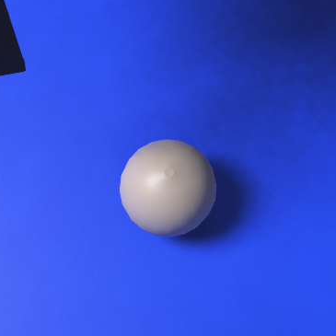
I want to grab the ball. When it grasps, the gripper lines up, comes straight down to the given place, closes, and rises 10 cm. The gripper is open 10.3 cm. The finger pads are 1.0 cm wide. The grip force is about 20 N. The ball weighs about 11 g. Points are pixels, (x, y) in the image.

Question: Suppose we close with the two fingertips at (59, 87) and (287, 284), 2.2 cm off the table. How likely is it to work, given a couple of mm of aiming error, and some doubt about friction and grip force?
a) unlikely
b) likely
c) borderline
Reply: c
